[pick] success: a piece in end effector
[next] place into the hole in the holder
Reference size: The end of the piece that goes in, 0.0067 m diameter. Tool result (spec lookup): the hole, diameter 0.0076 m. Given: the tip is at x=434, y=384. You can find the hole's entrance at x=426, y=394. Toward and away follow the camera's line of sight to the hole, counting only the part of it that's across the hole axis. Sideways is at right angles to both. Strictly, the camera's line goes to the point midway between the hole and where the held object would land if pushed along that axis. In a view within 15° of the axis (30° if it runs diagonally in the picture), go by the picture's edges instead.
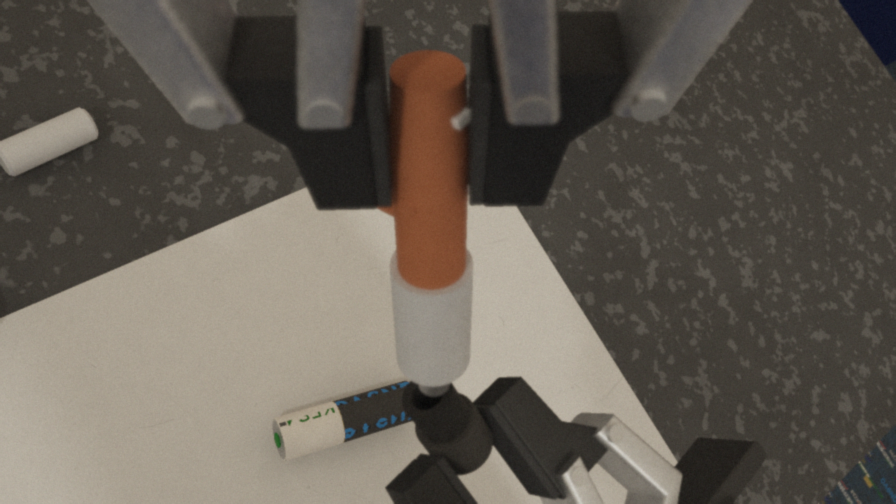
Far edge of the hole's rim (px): x=419, y=383
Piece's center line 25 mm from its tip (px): x=432, y=309
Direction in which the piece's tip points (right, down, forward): [0.00, 0.70, 0.72]
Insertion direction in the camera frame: [0.35, 0.65, 0.68]
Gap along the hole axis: 3 mm
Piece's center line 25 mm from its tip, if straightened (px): x=387, y=315
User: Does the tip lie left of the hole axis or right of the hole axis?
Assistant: Right
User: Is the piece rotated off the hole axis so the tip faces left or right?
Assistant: Left
